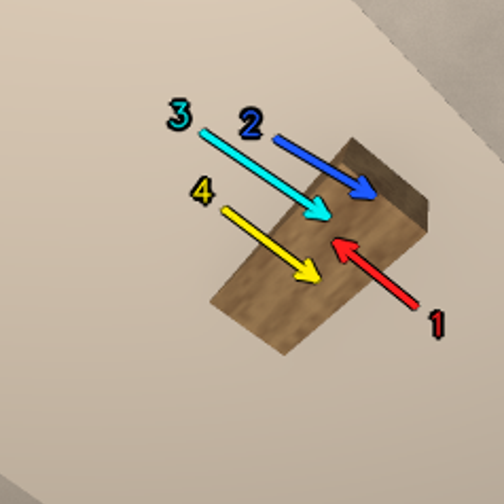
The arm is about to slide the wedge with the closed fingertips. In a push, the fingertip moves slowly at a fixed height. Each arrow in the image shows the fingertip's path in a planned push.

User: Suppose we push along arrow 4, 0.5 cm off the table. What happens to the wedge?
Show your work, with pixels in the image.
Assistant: The push goes from (224, 210) to (316, 278).
In the image, it goes mostly right.
The center of mass is at (332, 240). Projected to the push's height, it's at (334, 234).
The push's line passes below the center of mass.
Pushing right, below the center of mass, turns it counterclockwise.
Answer: It slides, and turns counterclockwise by about 45° (seen from above).
